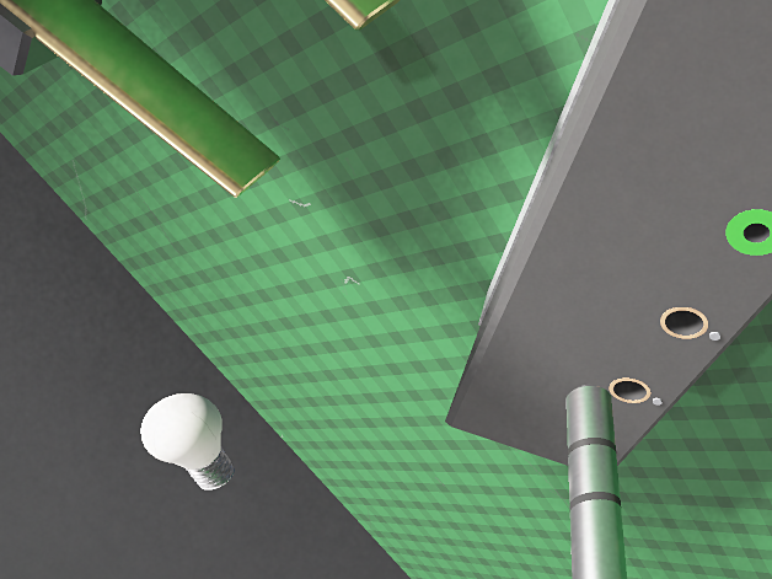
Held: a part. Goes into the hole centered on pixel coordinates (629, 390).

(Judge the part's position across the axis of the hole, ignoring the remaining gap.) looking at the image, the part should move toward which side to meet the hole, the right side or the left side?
the right side
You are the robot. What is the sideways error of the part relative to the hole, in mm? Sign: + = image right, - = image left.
-6.7 mm
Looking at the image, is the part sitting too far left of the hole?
Yes
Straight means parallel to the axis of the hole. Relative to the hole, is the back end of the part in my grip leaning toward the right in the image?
Yes
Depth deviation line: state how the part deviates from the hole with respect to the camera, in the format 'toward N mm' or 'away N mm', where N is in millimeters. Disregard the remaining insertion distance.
toward 37.0 mm
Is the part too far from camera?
No
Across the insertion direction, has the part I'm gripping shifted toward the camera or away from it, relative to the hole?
It has shifted toward the camera.
